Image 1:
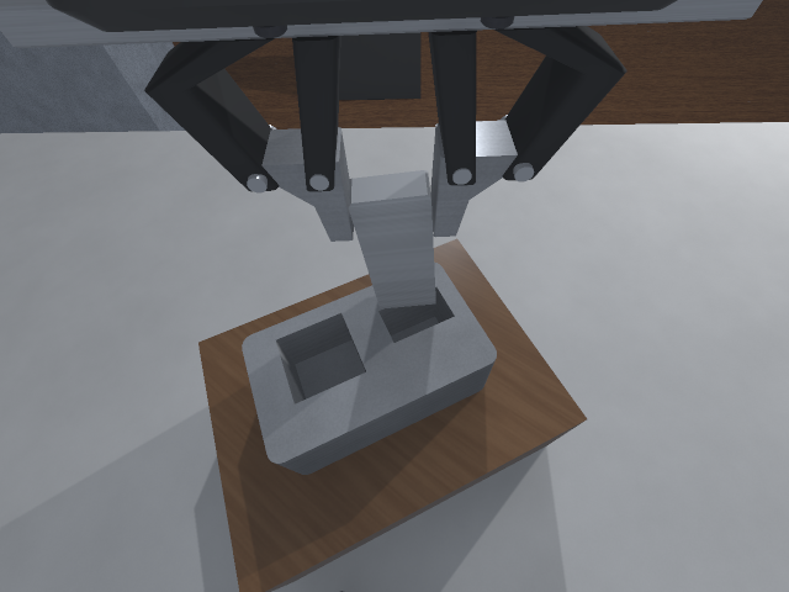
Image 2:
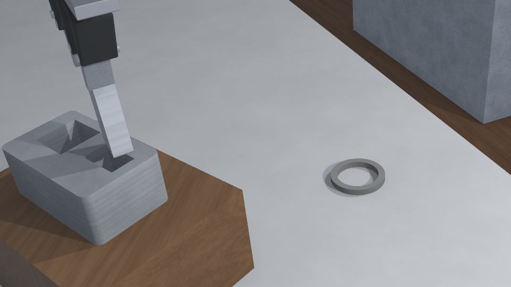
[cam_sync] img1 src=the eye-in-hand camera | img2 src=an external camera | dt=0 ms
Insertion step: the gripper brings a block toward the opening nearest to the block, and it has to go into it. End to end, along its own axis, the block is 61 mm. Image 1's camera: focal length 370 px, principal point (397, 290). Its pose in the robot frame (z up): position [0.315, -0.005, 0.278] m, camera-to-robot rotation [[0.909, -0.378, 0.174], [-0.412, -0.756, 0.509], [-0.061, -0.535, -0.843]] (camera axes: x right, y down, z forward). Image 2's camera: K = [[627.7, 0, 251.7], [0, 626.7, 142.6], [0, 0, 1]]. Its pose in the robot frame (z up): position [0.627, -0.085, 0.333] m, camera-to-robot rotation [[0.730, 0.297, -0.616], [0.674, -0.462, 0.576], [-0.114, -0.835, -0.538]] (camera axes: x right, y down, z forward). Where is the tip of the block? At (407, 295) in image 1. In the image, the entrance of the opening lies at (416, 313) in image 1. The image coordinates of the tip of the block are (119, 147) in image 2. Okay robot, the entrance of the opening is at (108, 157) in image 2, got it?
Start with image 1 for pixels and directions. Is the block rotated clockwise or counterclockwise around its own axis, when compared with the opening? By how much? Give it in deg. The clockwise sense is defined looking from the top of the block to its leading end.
Clockwise, 22°
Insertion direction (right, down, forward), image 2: [0.11, 0.84, 0.54]
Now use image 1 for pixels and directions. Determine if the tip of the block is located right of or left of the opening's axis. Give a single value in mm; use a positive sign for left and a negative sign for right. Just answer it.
3
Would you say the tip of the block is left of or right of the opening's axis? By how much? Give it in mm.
Left, 3 mm
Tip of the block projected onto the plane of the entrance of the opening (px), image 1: (407, 298)
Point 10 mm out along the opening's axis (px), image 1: (415, 301)
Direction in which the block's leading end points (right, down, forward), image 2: [0.15, 0.85, 0.50]
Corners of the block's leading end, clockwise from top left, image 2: (106, 142), (122, 136), (132, 151), (115, 157)
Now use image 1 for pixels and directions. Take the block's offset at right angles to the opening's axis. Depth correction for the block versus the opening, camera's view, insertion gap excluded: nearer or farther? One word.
nearer
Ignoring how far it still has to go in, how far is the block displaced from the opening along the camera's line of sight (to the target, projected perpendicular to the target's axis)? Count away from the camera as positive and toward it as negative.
+8 mm
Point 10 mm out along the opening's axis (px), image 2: (104, 143)
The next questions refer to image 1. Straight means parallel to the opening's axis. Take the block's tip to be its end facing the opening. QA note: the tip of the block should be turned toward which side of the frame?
Left
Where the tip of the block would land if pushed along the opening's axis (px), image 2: (120, 150)
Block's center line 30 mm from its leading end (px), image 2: (105, 101)
